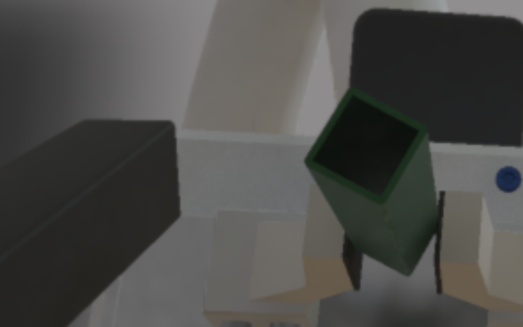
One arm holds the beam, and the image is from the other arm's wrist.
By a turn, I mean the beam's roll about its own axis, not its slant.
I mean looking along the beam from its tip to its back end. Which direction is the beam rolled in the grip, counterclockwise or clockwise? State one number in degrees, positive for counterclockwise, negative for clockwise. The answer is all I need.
-25
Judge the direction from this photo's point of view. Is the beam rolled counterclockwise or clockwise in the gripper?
clockwise
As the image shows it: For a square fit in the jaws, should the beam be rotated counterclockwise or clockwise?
counterclockwise
